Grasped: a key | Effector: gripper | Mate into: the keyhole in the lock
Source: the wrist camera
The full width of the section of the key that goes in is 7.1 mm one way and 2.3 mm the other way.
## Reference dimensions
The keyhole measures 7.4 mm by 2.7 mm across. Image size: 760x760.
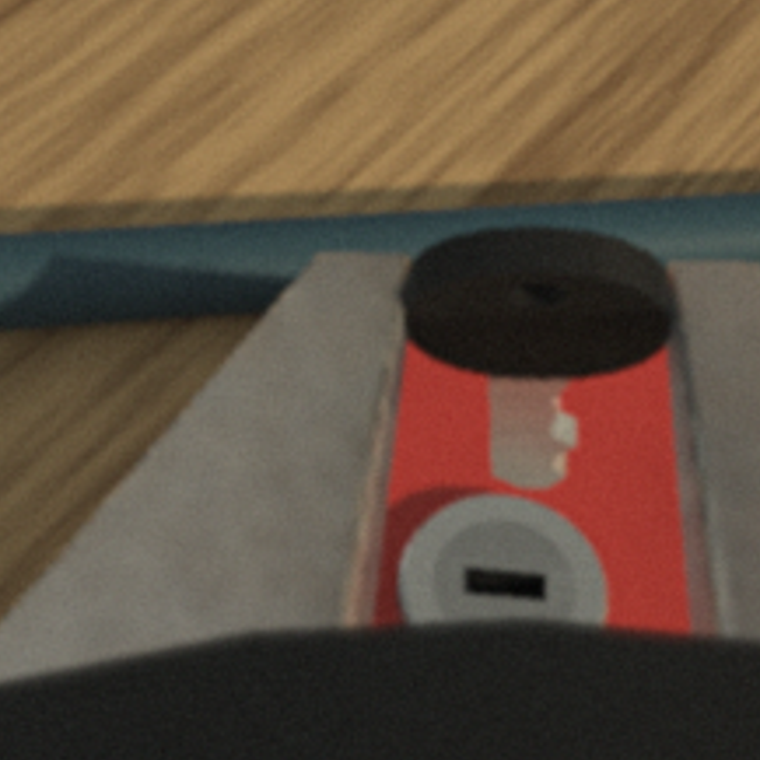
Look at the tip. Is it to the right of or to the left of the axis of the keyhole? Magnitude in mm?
Left, 0.4 mm

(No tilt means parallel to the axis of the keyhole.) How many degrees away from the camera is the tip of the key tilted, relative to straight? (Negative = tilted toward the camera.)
15°

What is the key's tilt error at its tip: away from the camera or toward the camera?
The tip is off by 15° away from the camera.

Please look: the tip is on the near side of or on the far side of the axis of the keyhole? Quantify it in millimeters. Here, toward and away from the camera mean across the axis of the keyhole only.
Far side, 0.1 mm

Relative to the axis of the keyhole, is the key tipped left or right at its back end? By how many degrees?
Left, 5°

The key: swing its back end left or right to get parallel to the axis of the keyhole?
Right

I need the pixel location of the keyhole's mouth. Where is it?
[505, 584]

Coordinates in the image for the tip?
[534, 475]

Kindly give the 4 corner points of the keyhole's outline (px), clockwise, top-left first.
[464, 566], [545, 574], [545, 601], [464, 593]

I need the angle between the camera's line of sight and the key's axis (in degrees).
20°

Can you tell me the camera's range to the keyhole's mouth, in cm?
19.3 cm

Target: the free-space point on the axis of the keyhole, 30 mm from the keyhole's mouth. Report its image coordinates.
[565, 390]

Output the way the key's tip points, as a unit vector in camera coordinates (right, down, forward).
[0.00, 0.56, 0.83]

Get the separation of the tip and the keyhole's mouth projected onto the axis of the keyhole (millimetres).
17.3 mm

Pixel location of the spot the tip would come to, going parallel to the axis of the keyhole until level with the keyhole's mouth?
[501, 581]

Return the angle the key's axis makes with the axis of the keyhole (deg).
16°
